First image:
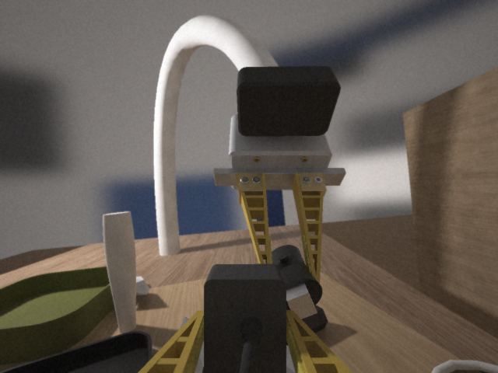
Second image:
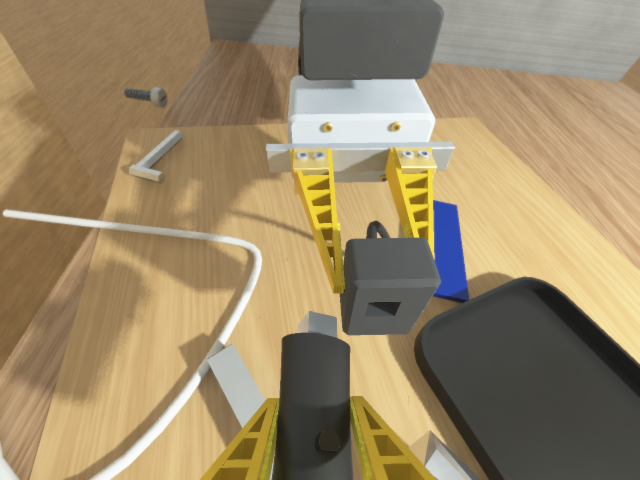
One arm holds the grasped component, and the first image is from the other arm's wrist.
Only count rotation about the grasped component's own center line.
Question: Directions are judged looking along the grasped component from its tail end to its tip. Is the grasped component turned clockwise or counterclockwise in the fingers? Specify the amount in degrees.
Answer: Clockwise, 24°

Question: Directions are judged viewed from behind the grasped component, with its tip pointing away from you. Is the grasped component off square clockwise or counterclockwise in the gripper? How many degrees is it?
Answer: Clockwise, 24°
